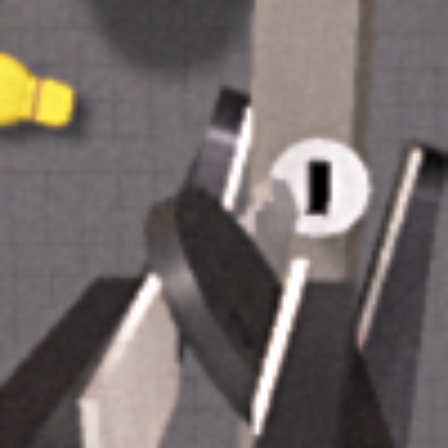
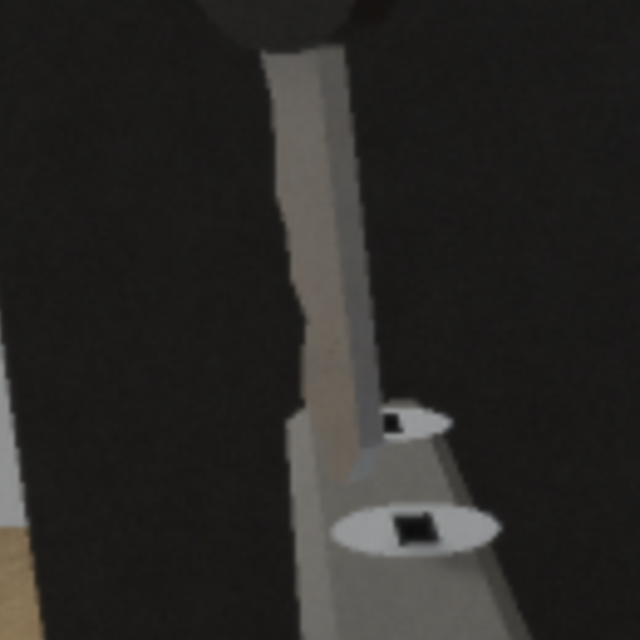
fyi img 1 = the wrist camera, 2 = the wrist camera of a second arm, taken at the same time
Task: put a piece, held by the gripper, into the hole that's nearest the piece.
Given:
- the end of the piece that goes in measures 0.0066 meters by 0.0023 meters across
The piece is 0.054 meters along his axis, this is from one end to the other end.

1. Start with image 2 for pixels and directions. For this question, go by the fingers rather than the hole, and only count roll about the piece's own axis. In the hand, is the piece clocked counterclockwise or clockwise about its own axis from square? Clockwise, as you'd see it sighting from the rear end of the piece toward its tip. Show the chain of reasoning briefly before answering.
Across its tip, its midline runs from (337, 482) to (362, 474)
Square in the fingers, that would run from (334, 480) to (365, 476)
So it's rolled about 32° counterclockwise
So: Counterclockwise
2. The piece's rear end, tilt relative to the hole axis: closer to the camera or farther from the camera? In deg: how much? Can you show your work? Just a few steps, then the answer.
If it were straight, the piece would be seen about 74° from end-on
It's seen about 74° from end-on
Its rear end leans 74 - 74 = 0°
So: 0°
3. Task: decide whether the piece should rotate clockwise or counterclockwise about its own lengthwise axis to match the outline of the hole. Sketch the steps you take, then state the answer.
Across its tip, its midline runs from (337, 482) to (362, 474)
Matched to the hole, that would run from (334, 480) to (365, 476)
So it's rolled about 34° counterclockwise
So: Clockwise
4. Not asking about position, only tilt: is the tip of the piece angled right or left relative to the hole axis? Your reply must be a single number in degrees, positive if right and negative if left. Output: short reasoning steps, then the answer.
Tip at (350, 478)
30 mm back along its center line: (299, 48)
If it were straight, that would be at (326, 48)
The difference has a component of 26.5 px left
At about 15.21 px/mm, that's 26.5 / 15.21 = 1.7 mm
Its rear end leans asin(1.7 / 30) = 3° that way, so its tip points right
So: 3
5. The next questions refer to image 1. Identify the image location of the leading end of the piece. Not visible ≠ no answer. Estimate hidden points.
(281, 188)
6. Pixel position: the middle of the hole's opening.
(319, 187)
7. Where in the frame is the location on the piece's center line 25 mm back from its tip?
(257, 252)
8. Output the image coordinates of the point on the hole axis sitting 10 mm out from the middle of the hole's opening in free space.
(317, 210)
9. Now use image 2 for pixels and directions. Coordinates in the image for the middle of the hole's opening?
(415, 529)
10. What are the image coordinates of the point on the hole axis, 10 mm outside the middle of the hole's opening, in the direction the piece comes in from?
(410, 399)
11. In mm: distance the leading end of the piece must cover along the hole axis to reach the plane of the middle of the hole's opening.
4.0 mm
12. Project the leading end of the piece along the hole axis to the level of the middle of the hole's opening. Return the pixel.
(352, 529)
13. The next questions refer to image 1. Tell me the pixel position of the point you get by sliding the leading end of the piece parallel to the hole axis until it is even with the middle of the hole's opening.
(282, 179)
